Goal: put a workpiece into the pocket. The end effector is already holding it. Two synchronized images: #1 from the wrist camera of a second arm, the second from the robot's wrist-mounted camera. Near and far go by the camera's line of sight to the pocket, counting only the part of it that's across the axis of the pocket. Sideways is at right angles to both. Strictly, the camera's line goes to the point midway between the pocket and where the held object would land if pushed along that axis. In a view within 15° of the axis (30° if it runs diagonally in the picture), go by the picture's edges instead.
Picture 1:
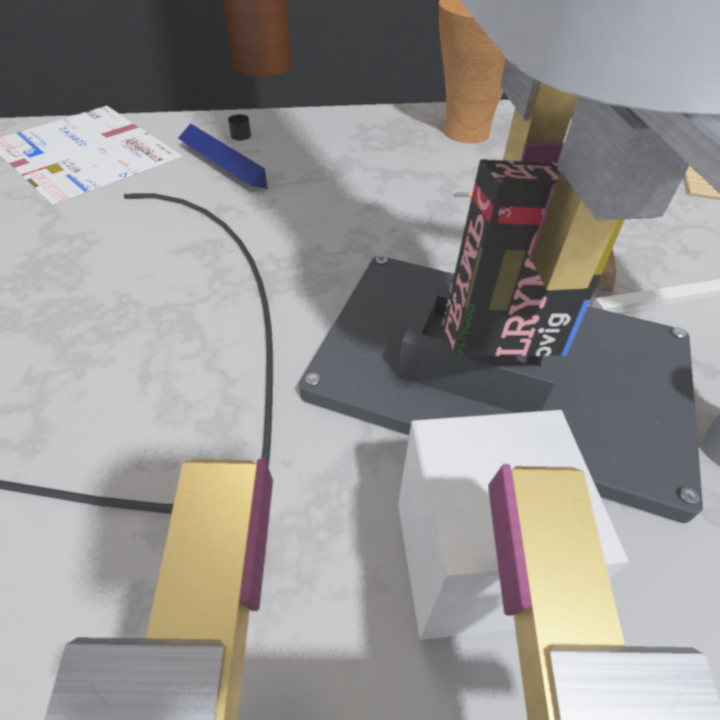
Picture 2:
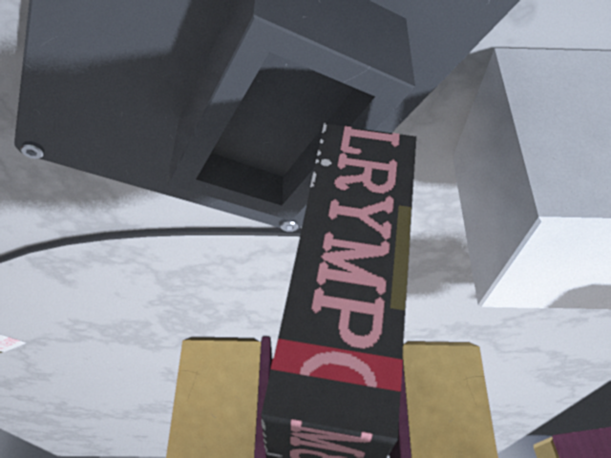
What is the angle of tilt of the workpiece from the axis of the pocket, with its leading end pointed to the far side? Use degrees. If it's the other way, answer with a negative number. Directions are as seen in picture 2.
+5
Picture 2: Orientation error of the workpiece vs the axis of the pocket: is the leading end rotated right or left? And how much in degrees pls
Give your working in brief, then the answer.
Leading end at [359, 194]
50 mm back along its center line: [328, 414]
If it were straight, that would be at [370, 425]
The difference has a component of 44.0 px left
At about 5.81 px/mm, that's 44.0 / 5.81 = 7.6 mm
Its back end leans asin(7.6 / 50) = 9° that way, so its leading end points right
Final answer: 9 degrees right
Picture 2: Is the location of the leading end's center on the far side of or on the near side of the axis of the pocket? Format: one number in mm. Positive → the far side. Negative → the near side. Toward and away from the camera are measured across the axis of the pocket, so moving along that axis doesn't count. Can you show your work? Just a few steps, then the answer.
Picture 2: leading end at [359, 194], pocket at [276, 142]
Picture 1: leading end at [502, 340], pocket at [485, 328]
Let g be the gap along the axis, d the offset away from picture 2's camera, and s the offset to the right in picture 2
s ≈ 19.0 mm
In picture 2 it looks 10.5 mm out along the axis: 0.75 g + 0.66 d - 0.06 s = 10.5
In picture 1 it looks -2.4 mm out along the axis: 0.73 g - 0.32 d - 0.6 s = -2.4
Solving: g = 13.4 mm, d = 2.4 mm
Final answer: +2.4
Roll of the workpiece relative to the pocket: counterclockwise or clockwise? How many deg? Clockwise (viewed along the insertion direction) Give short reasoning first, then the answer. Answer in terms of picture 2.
Across its leading end, its midline runs from [321, 188] to [397, 200]
Matched to the pocket, that would run from [326, 177] to [391, 210]
So it's rolled about 26° counterclockwise
Final answer: 26 degrees counterclockwise
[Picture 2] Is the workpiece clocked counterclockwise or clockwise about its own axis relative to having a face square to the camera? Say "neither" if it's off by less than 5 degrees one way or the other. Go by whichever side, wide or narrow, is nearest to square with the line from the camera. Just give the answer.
neither
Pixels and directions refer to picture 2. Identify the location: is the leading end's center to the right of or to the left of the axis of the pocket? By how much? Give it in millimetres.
19.0 mm right
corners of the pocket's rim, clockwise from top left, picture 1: [437, 295], [548, 323], [540, 366], [421, 334]
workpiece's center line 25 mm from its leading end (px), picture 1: [522, 278]
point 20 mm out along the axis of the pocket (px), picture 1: [496, 290]
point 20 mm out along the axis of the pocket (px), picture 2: [272, 212]
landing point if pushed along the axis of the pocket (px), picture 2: [357, 148]
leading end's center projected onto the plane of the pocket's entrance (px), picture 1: [494, 365]
